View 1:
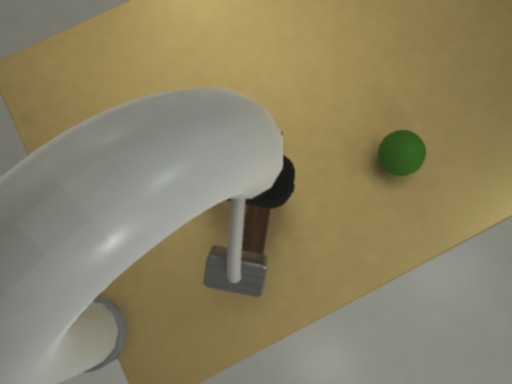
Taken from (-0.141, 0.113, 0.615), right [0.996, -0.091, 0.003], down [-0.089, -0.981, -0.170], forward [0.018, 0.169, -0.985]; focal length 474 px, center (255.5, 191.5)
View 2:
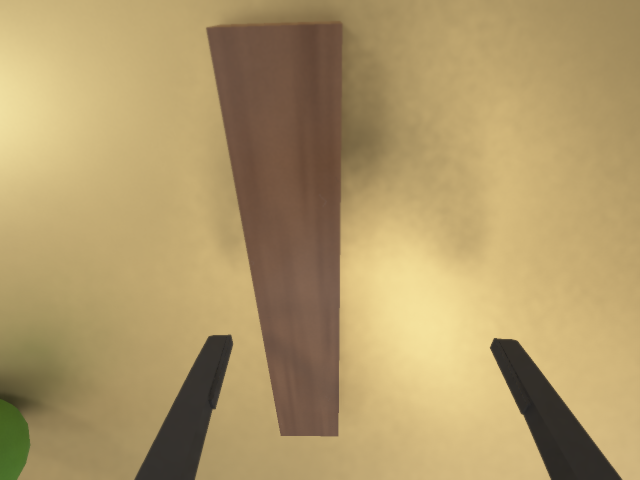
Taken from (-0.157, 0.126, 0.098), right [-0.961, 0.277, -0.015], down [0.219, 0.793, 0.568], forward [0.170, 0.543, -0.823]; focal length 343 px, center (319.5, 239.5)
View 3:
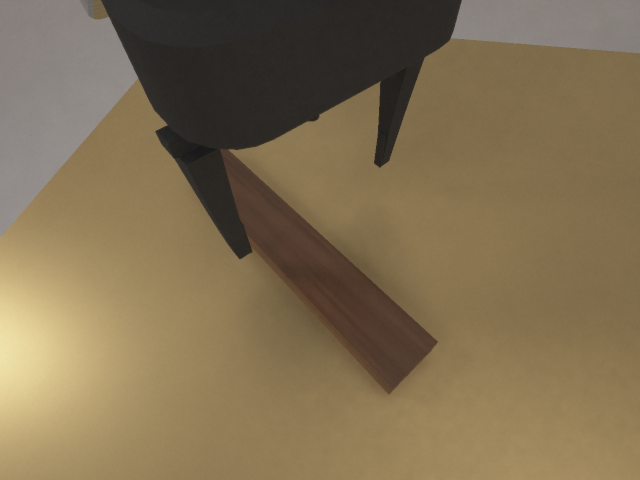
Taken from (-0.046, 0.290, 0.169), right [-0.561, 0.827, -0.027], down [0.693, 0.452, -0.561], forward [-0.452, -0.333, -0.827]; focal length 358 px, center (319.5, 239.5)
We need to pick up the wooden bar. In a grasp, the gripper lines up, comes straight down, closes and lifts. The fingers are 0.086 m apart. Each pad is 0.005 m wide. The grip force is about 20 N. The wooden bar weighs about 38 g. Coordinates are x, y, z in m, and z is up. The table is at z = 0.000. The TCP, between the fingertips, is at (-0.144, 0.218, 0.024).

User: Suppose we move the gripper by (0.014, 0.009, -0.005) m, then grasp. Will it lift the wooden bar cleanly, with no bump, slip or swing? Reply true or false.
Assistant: false

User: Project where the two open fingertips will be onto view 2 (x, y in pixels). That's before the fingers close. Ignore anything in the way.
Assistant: (211, 349) and (445, 353)

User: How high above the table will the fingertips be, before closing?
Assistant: 0.018 m
